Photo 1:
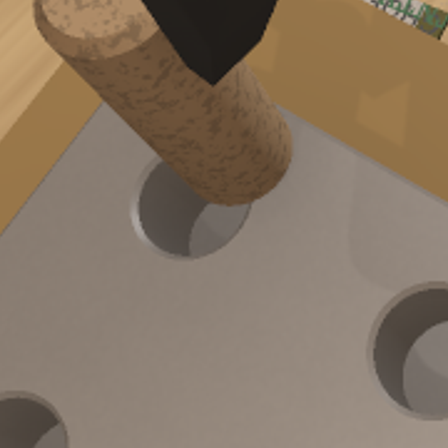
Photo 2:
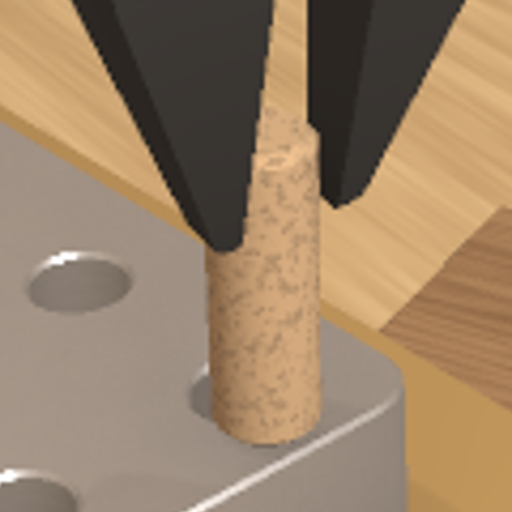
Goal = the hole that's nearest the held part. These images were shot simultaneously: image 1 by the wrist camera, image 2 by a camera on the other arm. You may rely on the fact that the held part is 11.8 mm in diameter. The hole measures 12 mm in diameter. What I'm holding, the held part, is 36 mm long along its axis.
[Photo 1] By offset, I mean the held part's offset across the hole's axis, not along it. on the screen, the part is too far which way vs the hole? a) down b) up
b
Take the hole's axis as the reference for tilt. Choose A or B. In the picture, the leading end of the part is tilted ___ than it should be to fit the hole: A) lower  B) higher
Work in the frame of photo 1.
A
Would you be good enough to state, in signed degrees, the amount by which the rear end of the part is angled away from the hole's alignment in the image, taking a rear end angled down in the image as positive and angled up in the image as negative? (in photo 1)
-2°
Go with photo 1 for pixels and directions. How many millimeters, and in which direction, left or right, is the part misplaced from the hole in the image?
5.0 mm, right
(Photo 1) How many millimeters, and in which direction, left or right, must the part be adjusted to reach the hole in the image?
5.0 mm, left
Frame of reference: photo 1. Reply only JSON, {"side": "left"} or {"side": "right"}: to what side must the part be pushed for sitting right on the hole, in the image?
{"side": "left"}
